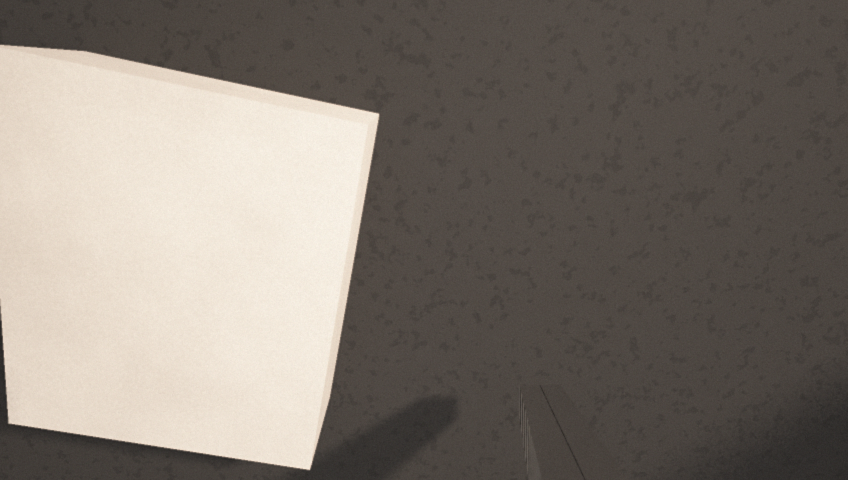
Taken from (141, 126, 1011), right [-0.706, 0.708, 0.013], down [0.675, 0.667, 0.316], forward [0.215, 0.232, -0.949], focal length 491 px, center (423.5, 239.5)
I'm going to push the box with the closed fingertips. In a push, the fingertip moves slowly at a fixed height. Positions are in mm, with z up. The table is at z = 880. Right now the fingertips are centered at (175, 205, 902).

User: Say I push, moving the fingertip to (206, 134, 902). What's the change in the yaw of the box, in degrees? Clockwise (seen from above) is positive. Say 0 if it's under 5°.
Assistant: 0
